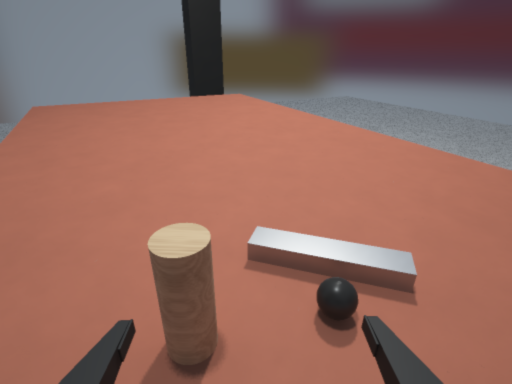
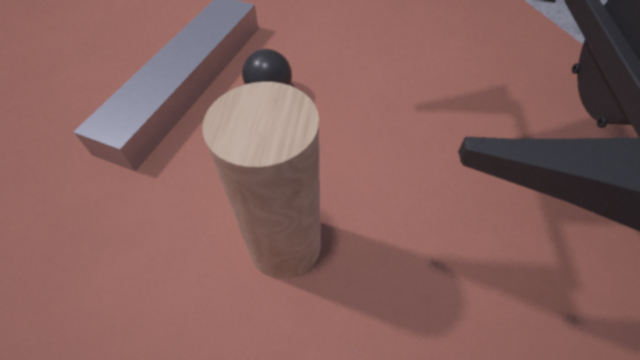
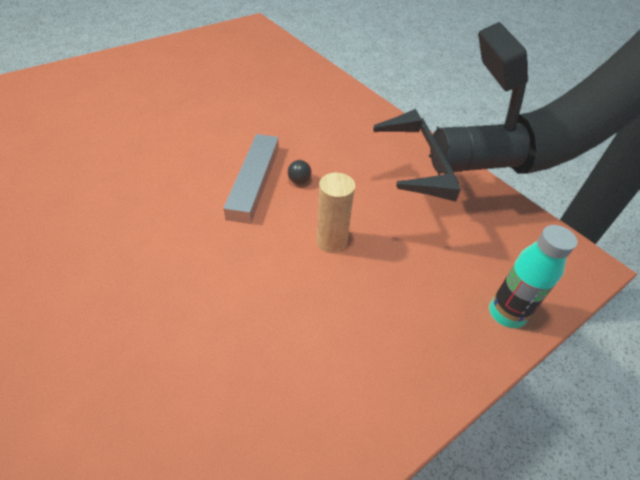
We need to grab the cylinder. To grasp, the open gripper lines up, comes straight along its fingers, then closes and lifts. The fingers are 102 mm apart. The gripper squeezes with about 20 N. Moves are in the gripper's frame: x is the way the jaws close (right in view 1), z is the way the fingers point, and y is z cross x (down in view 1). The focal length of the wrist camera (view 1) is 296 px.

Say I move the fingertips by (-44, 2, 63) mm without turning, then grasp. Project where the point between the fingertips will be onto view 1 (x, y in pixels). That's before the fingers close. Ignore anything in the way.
(180, 243)

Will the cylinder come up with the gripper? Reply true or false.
true

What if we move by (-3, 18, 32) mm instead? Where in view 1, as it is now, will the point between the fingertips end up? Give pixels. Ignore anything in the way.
(243, 299)
